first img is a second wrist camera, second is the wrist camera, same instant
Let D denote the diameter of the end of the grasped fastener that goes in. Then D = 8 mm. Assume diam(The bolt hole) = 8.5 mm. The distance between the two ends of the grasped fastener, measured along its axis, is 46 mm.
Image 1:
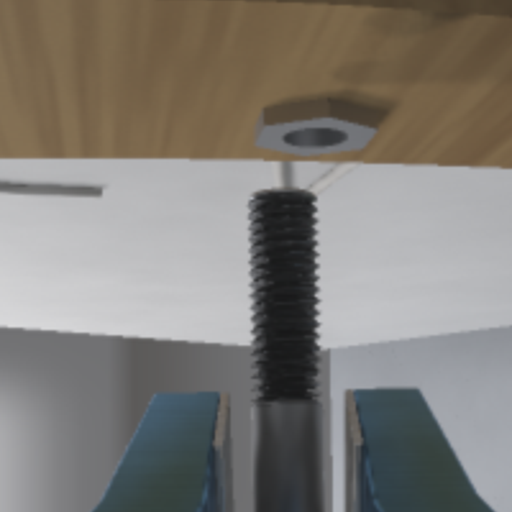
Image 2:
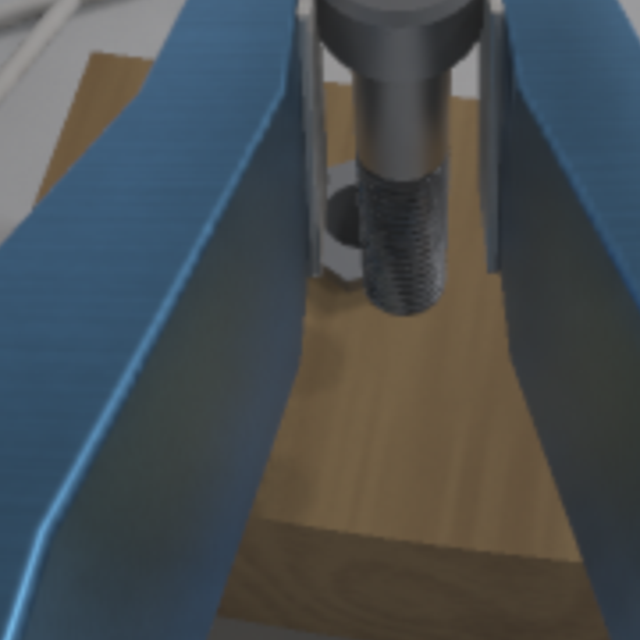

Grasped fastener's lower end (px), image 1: (282, 196)
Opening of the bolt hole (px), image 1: (315, 137)
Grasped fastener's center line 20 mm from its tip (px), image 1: (286, 376)
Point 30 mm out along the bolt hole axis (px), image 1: (322, 372)
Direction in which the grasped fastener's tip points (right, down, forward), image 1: [-0.02, -0.99, 0.13]
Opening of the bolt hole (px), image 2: (361, 215)
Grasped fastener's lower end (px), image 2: (404, 283)
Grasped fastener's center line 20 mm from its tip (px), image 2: (402, 163)
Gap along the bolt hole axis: 0.0115 m
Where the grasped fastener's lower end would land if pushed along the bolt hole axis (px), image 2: (405, 339)
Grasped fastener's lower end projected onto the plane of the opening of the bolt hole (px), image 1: (279, 99)
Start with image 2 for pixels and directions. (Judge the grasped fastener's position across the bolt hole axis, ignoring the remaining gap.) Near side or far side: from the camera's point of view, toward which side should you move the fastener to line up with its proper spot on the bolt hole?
Far side
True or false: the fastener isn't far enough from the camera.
True
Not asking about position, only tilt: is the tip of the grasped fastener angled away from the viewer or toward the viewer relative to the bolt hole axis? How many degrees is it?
0 degrees
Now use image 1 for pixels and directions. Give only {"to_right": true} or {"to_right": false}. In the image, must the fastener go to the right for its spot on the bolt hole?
{"to_right": true}
